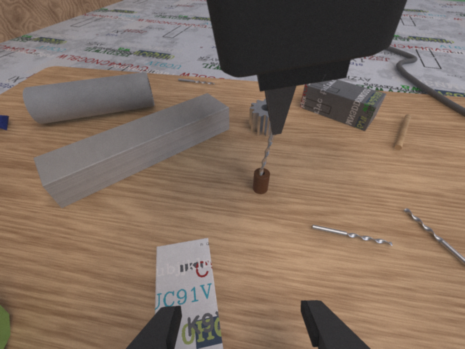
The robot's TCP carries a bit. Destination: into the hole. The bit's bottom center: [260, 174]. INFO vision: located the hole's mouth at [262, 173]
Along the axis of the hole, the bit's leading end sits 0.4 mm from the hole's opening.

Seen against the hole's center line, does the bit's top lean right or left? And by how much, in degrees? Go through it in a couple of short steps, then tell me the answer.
Bottom at [260, 174]
30 mm back along its center line: [271, 137]
If it were straight, that would be at [263, 141]
The difference has a component of 7.2 px right
At about 1.59 px/mm, that's 7.2 / 1.59 = 4.5 mm
Its top leans asin(4.5 / 30) = 9° that way, so its bottom points left
=> Right, 9°

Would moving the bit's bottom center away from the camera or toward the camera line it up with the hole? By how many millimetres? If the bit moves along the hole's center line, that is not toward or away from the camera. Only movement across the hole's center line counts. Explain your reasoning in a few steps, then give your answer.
Bottom at [260, 174], hole at [262, 173]
Gap along the axis ≈ 0.4 mm
Pushed straight in, it lands at [260, 174]
Its miss has a component of 2.0 px toward the camera
Scale that way ≈ 1.0 px/mm
Offset = 2.0 / 1.0 = 2.0 mm
=> Away, 2.0 mm

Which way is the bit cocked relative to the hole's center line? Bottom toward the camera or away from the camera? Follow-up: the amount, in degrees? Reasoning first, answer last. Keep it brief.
Bottom at [260, 174]
30 mm back along its center line: [271, 137]
If it were straight, that would be at [263, 141]
The difference has a component of 5.9 px away from the camera
At about 0.97 px/mm, that's 5.9 / 0.97 = 6.1 mm
Its top leans asin(6.1 / 30) = 12° that way, so its bottom points toward the camera
=> Toward, 12°

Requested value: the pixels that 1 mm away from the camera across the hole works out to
1.0

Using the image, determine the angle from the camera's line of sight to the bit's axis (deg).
56°

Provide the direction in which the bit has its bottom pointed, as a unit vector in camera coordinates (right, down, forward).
[-0.18, 0.80, 0.58]
